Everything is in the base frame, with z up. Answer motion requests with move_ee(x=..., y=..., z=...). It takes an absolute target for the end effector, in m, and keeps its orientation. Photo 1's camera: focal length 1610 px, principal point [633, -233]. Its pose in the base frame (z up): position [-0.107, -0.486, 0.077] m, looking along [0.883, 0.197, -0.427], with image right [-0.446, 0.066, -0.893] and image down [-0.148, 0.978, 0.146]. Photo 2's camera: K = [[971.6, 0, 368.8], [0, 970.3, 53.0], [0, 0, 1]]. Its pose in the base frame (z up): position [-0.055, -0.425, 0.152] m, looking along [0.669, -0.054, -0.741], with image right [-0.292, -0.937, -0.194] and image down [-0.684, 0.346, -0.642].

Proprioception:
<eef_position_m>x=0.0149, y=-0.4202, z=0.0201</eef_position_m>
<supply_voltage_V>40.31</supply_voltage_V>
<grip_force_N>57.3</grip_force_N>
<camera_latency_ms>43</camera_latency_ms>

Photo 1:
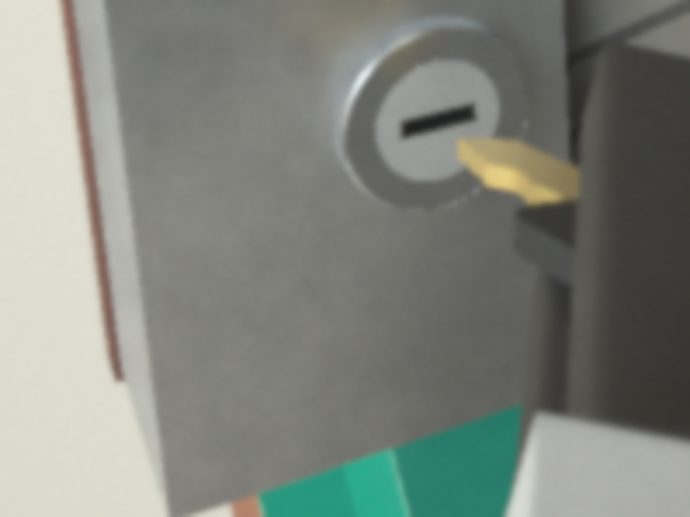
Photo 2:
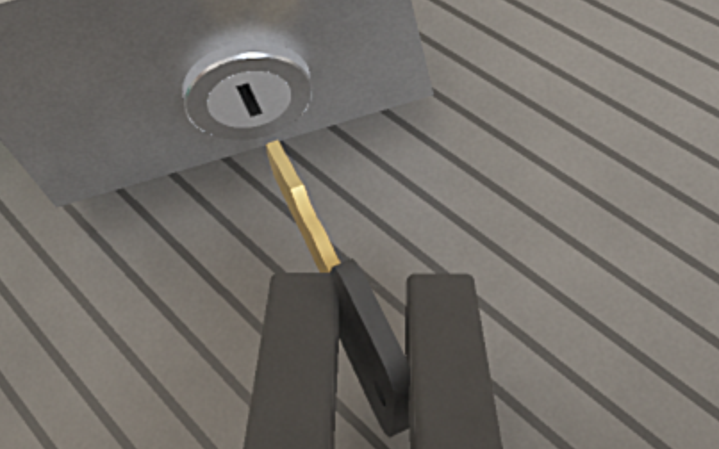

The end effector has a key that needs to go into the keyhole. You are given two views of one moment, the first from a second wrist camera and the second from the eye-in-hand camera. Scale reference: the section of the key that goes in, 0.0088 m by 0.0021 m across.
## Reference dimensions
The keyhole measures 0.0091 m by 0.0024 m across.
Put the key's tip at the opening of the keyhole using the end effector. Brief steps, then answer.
Now at x=0.0149, y=-0.4202, z=0.0201
Move by x=0.0123, y=0.0016, z=-0.0008
x: 0.0149 + 0.0123 = 0.0272
y: -0.4202 + 0.0016 = -0.4186
z: 0.0201 - 0.0008 = 0.0193
Answer: move_ee(x=0.0272, y=-0.4186, z=0.0193)

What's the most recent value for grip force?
57.3 N

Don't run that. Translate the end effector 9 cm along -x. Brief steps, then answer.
Now at x=0.0149, y=-0.4202, z=0.0201
Move by x=-0.0900, y=0.0000, z=0.0000
x: 0.0149 - 0.0900 = -0.0751
y: -0.4202 + 0.0000 = -0.4202
z: 0.0201 + 0.0000 = 0.0201
Answer: move_ee(x=-0.0751, y=-0.4202, z=0.0201)
